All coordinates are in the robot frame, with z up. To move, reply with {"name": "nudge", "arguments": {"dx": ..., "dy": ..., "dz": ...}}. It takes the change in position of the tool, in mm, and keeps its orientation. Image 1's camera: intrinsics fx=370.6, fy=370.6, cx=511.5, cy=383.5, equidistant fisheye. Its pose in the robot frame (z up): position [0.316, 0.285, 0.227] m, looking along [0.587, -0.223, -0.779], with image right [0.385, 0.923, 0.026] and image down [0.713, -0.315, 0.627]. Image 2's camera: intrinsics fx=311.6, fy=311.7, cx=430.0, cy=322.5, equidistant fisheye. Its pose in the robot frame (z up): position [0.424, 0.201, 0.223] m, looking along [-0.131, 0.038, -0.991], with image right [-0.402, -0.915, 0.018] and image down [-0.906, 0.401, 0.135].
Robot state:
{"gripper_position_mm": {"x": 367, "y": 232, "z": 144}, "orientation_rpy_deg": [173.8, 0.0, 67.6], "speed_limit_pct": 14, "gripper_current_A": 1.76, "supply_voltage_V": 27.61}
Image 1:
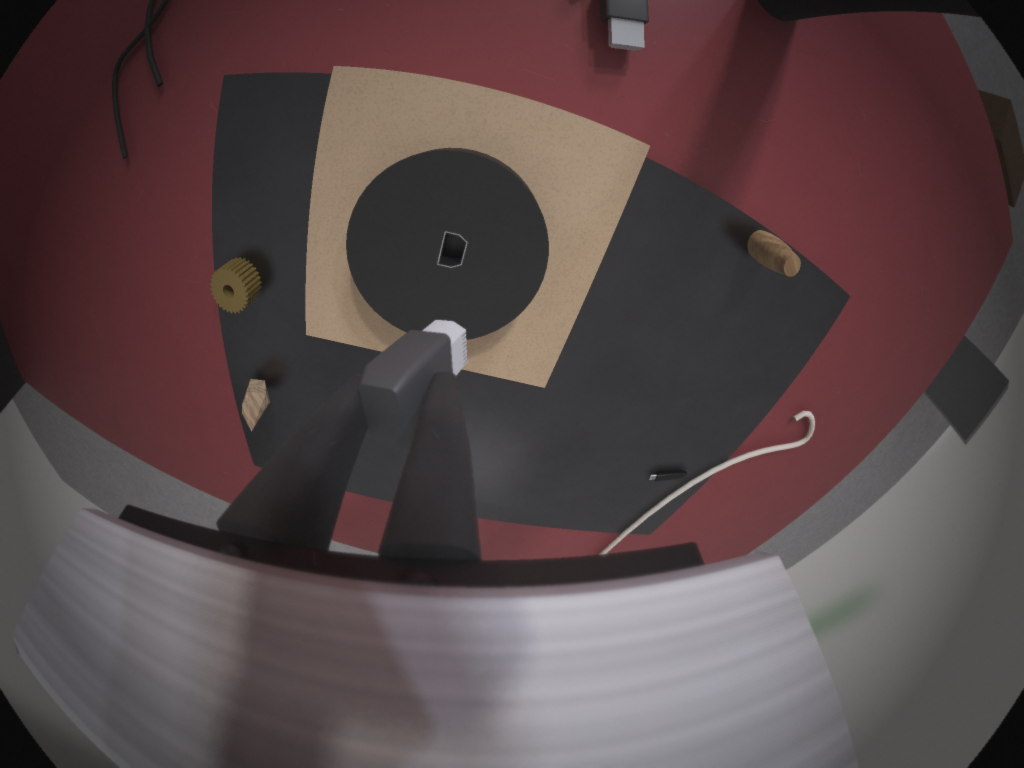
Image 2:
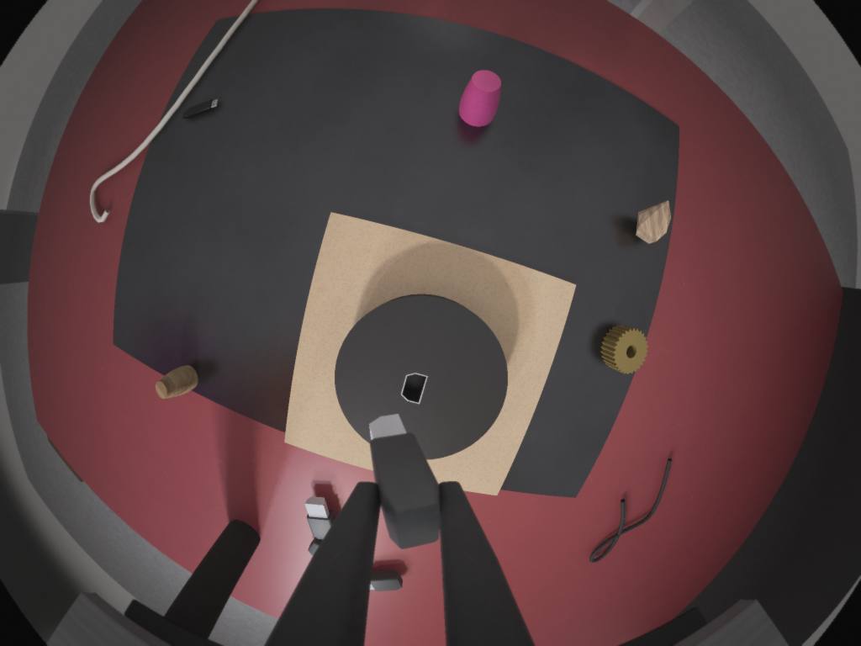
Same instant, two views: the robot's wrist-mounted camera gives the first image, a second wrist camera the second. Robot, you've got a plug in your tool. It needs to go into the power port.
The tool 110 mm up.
{"name": "nudge", "arguments": {"dx": 0, "dy": 0, "dz": 110}}
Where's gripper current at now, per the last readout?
1.76 A
